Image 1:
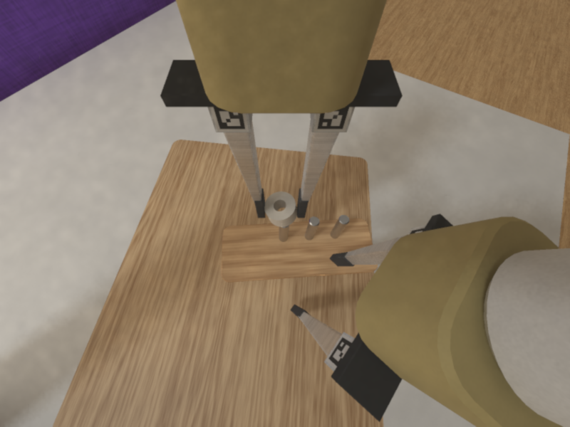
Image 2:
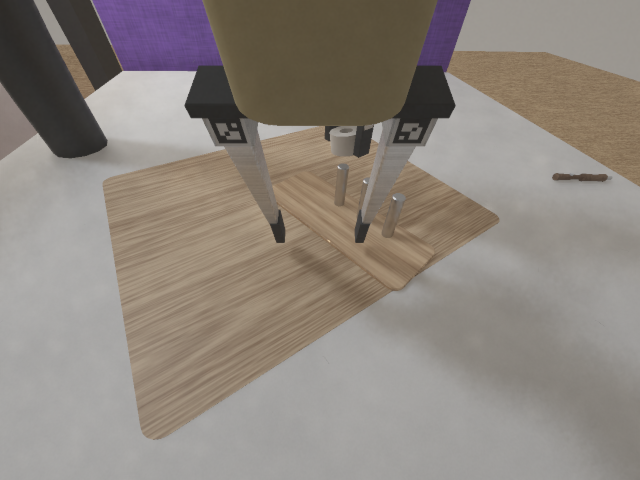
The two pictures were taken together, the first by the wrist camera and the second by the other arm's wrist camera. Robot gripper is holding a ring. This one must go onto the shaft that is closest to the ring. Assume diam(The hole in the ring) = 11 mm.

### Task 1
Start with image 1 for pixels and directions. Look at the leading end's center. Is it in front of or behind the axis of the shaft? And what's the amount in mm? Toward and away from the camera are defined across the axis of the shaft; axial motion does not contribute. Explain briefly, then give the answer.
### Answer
Image 1: leading end at [282, 213], shaft at [284, 222]
Image 2: leading end at [347, 150], shaft at [343, 165]
Let g be the gap along the axis, d the offset away from image 1's camera, and s the offset to the right in image 1
s ≈ -2.0 mm
In image 1 it looks 8.6 mm out along the axis: 0.4 g + 0.91 d + 0.01 s = 8.6
In image 2 it looks 13.0 mm out along the axis: 0.86 g + 0.35 d - 0.36 s = 13.0
Solving: g = 12.7 mm, d = 3.9 mm
So: 3.9 mm behind
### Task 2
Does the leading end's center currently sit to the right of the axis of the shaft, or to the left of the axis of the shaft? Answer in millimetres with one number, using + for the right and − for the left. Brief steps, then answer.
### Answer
Leading end at [282, 213], shaft at [284, 222]
Gap along the axis ≈ 12.7 mm
Pushed straight on, it lands at [282, 218]
Its miss has a component of 2.0 px to the left
Scale that way ≈ 1.05 px/mm
Offset = 2.0 / 1.05 = 1.9 mm
So: -1.9
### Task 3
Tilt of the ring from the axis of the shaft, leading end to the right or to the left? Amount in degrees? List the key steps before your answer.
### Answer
Leading end at [282, 213]
10 mm back along its center line: [280, 208]
If it were straight, that would be at [283, 208]
The difference has a component of 2.0 px to the left
At about 1.15 px/mm, that's 2.0 / 1.15 = 1.7 mm
Its tail end leans asin(1.7 / 10) = 10° that way, so its leading end points to the right
So: 10° right
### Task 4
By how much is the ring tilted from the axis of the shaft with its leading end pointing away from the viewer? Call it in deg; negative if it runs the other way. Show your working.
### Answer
Leading end at [282, 213]
10 mm back along its center line: [280, 208]
If it were straight, that would be at [283, 208]
The difference has a component of 0.6 px toward the viewer
At about 1.02 px/mm, that's 0.6 / 1.02 = 0.6 mm
Its tail end leans asin(0.6 / 10) = 3° that way, so its leading end points away from the viewer
So: +3
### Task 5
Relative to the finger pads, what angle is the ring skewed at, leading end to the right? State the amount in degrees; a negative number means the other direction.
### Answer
+9
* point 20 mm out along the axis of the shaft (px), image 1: [284, 213]
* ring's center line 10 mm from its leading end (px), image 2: [346, 138]
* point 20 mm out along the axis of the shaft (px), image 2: [346, 144]
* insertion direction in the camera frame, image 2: [-0.04, 0.68, 0.73]
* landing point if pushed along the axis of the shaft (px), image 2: [345, 163]
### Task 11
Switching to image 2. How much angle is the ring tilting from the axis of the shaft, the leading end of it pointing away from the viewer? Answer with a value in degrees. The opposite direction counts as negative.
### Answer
-5
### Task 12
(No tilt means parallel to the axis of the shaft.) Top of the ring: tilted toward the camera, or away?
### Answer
Away
